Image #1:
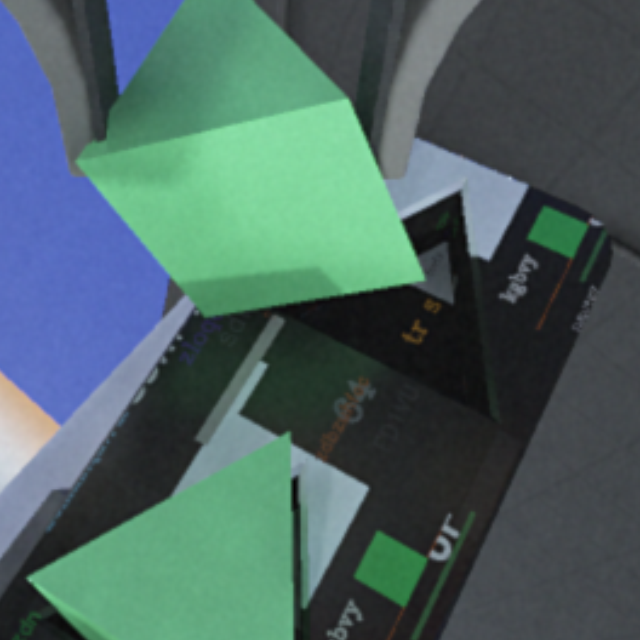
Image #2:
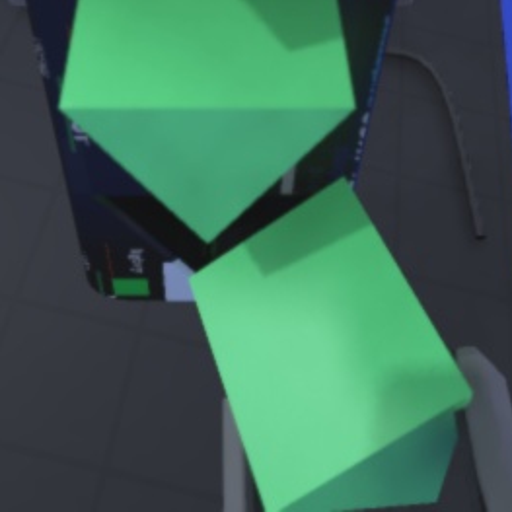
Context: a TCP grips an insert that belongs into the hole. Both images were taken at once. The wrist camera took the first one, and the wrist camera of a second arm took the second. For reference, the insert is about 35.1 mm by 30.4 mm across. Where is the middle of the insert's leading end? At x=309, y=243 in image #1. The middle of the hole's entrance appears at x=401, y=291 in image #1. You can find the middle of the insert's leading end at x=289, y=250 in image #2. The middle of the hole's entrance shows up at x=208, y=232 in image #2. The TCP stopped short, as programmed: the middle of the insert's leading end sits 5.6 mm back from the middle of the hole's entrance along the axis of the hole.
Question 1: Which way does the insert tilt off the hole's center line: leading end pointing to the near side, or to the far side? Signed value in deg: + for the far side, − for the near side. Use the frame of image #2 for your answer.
7

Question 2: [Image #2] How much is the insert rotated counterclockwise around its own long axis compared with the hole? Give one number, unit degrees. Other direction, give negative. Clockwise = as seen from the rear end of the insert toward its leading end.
30

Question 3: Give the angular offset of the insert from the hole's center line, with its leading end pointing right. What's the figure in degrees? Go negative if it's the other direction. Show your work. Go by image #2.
Leading end at x=289, y=250
30 mm back along its center line: x=356, y=393
If it were straight, that would be at x=301, y=412
The difference has a component of 54.2 px right
At about 6.07 px/mm, that's 54.2 / 6.07 = 8.9 mm
Its rear end leans asin(8.9 / 30) = 17° that way, so its leading end points left
Answer: -17
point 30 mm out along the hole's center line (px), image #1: x=425, y=186
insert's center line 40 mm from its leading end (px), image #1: x=216, y=84
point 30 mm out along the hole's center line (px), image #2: x=208, y=384
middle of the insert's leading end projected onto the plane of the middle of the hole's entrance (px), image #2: x=287, y=225
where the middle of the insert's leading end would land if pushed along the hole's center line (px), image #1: x=308, y=260
